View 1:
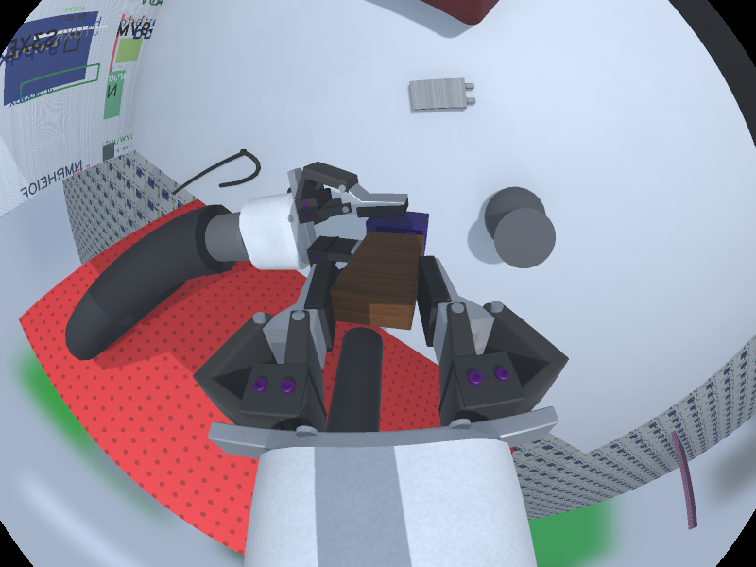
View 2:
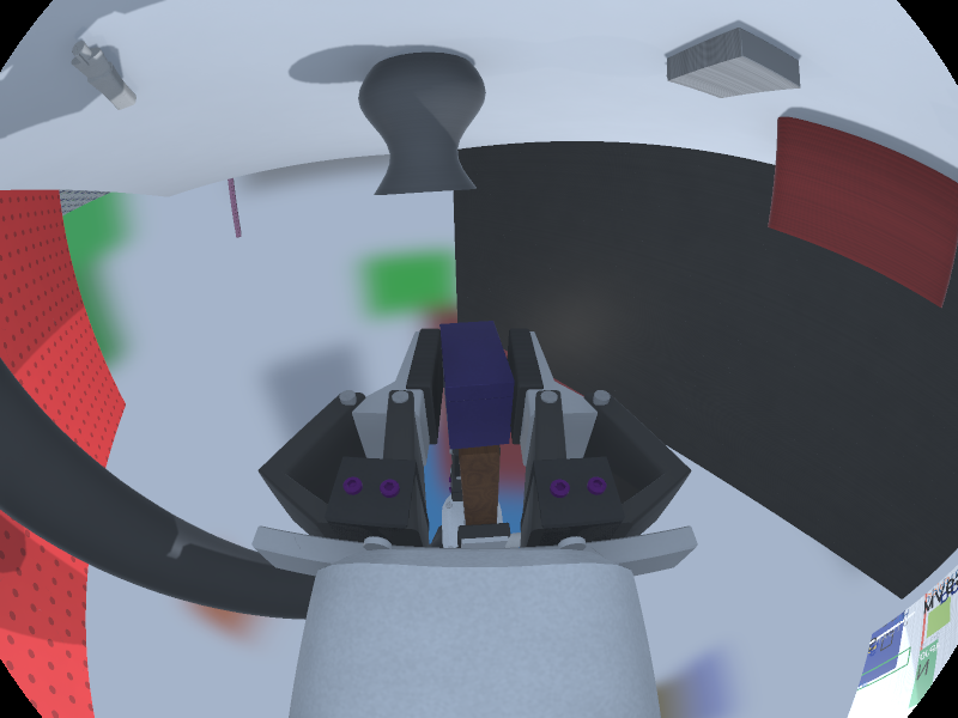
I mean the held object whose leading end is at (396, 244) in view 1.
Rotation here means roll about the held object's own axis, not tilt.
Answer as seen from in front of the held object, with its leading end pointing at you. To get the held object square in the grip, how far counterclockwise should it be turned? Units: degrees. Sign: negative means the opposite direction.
-1
